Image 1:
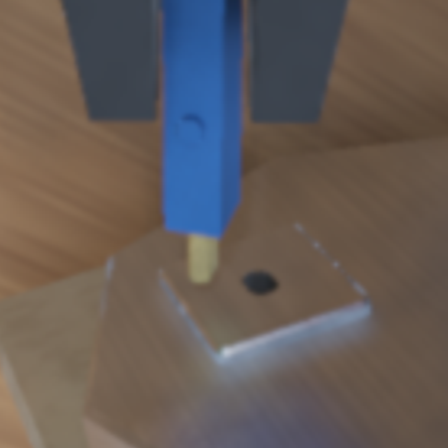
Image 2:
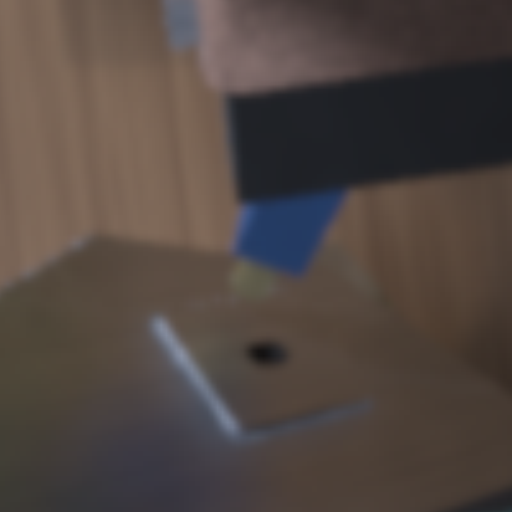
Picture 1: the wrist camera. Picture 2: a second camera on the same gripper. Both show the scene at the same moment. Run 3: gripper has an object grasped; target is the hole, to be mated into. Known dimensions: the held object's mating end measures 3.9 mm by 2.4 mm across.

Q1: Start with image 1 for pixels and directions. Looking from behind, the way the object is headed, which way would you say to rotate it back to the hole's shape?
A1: Counterclockwise.

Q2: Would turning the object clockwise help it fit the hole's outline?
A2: No.

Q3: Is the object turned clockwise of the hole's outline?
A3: Yes.

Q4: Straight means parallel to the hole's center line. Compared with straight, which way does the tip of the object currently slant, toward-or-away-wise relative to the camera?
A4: Away from the camera

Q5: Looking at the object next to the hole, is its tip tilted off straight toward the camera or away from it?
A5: Its tip is tilted off away from the camera.

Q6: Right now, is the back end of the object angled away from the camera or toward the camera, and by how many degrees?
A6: Toward the camera, 3 degrees

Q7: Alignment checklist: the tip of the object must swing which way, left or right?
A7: right

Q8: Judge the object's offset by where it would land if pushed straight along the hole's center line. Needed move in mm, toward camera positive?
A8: -1.6 mm

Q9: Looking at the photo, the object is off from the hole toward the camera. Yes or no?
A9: Yes

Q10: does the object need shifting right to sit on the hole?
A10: yes
